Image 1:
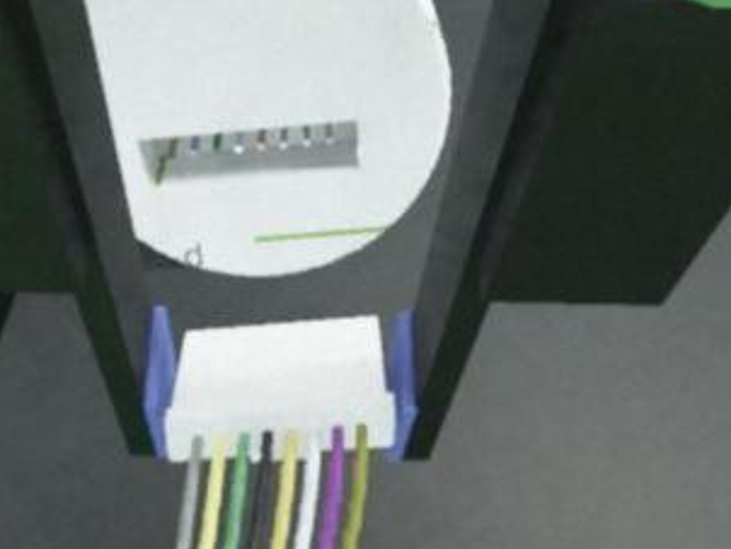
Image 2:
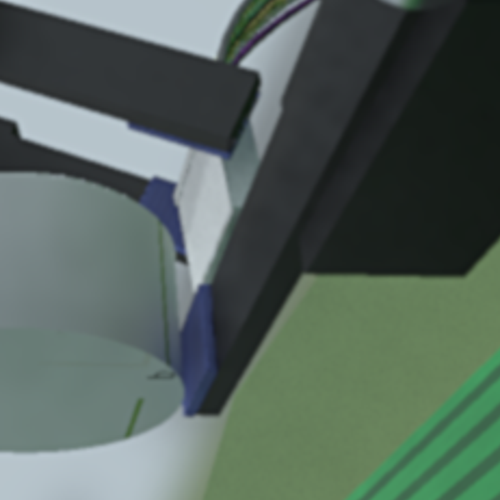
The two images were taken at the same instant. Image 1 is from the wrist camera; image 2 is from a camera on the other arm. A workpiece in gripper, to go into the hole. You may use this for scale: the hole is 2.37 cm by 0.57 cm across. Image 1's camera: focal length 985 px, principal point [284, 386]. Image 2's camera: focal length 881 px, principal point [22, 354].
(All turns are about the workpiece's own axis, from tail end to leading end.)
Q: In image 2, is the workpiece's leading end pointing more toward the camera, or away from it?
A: Toward
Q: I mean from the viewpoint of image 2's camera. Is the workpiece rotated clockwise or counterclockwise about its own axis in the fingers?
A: Clockwise
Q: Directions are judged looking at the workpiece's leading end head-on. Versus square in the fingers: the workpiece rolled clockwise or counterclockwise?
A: Clockwise
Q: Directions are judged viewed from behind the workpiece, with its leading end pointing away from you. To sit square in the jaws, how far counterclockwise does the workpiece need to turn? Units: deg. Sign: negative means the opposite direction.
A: -7
